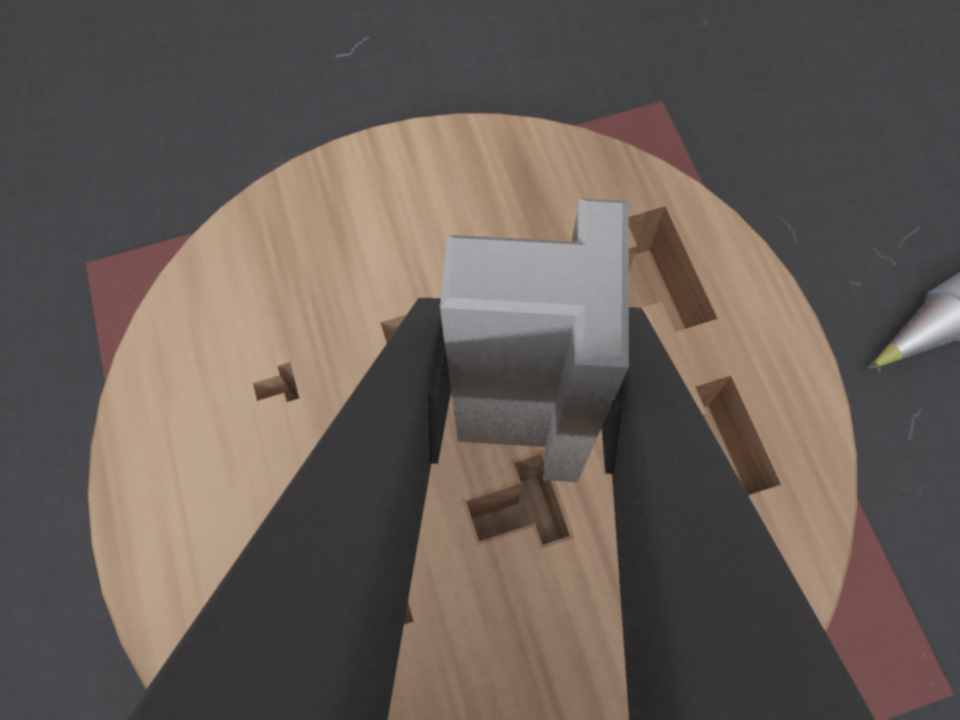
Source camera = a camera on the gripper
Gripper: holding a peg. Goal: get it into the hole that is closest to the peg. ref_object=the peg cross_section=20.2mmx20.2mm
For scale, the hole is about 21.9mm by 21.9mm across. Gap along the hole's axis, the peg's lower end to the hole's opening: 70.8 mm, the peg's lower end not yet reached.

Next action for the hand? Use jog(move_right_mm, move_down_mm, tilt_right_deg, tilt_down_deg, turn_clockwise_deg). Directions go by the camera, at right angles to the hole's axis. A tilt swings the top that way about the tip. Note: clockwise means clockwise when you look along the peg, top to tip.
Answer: jog(0.2, 0.6, -1, 0, -22)
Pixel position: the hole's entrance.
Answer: (514, 506)
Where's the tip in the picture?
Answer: (519, 421)
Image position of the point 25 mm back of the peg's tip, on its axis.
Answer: (525, 369)
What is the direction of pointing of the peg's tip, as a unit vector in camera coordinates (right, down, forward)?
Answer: [0.01, 0.36, 0.93]
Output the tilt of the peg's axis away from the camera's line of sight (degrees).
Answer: 17
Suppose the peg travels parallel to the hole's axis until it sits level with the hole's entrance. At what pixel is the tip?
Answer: (513, 504)
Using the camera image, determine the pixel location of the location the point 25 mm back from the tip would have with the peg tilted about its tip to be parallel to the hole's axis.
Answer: (522, 369)
